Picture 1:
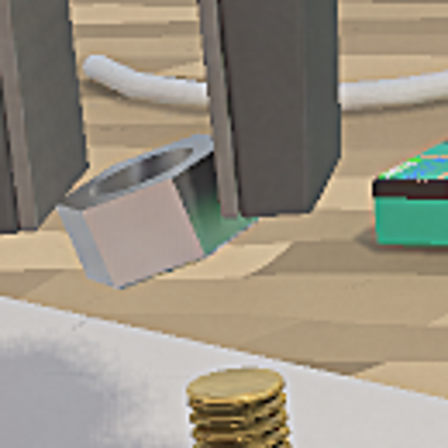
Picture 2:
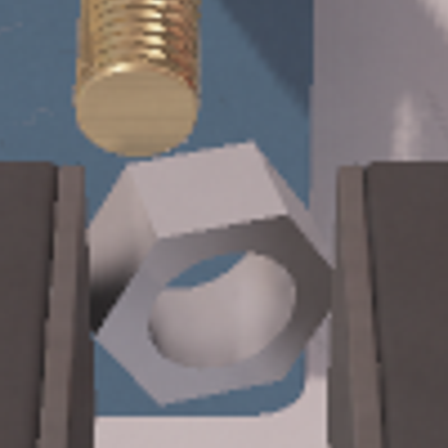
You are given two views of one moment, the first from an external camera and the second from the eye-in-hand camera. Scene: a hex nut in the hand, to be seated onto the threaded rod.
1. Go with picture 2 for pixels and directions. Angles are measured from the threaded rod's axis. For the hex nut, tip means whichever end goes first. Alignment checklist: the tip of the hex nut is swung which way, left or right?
left
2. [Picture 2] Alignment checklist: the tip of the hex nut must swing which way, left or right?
right
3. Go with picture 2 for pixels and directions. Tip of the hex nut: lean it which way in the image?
Right
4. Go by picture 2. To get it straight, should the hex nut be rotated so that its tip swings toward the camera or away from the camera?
Toward the camera
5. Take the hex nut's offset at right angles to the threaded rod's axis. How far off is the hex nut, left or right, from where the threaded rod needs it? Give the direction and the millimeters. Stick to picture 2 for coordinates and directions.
3.4 mm right
